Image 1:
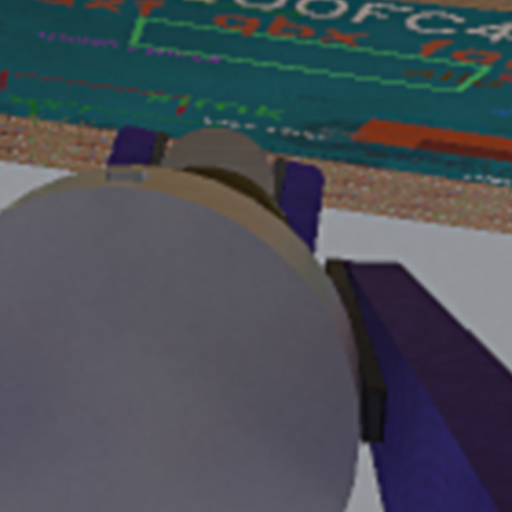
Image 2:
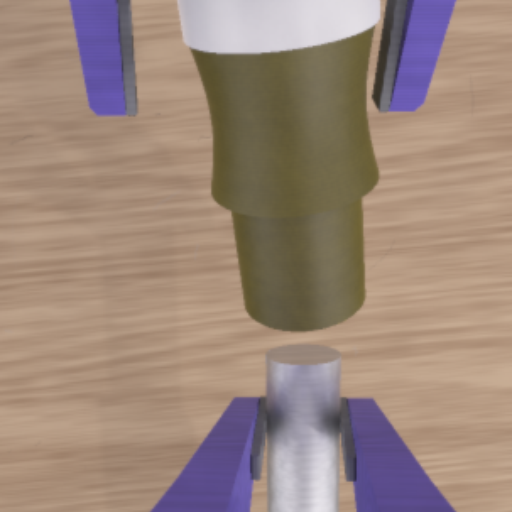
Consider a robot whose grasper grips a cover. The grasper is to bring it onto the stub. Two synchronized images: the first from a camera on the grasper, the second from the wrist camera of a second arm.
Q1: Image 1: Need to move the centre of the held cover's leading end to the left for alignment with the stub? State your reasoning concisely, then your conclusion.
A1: Leading end at [203, 255], stub at [215, 184]
Gap along the axis ≈ 14.0 mm
Pushed straight on, it lands at [198, 269]
Its miss has a component of 19.0 px to the left
Scale that way ≈ 7.65 px/mm
Offset = 19.0 / 7.65 = 2.5 mm
So: no
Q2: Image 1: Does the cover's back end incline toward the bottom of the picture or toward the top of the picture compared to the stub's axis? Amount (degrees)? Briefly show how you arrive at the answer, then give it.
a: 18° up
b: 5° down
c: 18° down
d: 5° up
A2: Leading end at [203, 255]
50 mm back along its center line: [148, 359]
If it were straight, that would be at [230, 185]
The difference has a component of 170.0 px toward the bottom of the picture
At about 10.88 px/mm, that's 170.0 / 10.88 = 15.6 mm
Its back end leans asin(15.6 / 50) = 18° that way, so its leading end points toward the top of the picture
So: c
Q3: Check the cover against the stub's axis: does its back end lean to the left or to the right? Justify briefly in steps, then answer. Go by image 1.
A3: Leading end at [203, 255]
50 mm back along its center line: [148, 359]
If it were straight, that would be at [230, 185]
The difference has a component of 84.2 px to the left
At about 10.96 px/mm, that's 84.2 / 10.96 = 7.7 mm
Its back end leans asin(7.7 / 50) = 9° that way, so its leading end points to the right
So: left
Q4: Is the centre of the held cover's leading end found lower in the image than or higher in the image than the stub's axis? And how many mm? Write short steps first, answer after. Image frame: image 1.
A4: Leading end at [203, 255], stub at [215, 184]
Gap along the axis ≈ 14.0 mm
Pushed straight on, it lands at [198, 269]
Its miss has a component of 85.2 px toward the bottom of the picture
Scale that way ≈ 7.55 px/mm
Offset = 85.2 / 7.55 = 11.3 mm
So: lower, 11.3 mm
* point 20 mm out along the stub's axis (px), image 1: [224, 155]
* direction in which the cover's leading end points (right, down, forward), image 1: [0.21, -0.12, 0.97]
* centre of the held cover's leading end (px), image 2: [304, 298]
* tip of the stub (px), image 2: [303, 354]
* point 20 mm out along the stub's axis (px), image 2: [303, 256]
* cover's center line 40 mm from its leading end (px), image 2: [285, 77]
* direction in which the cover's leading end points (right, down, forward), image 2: [0.12, 0.82, 0.57]
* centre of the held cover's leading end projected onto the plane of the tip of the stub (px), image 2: [304, 371]
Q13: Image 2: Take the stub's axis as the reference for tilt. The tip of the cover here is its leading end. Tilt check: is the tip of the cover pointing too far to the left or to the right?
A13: right
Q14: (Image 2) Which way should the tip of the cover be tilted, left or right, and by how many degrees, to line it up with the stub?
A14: Left, 4 degrees
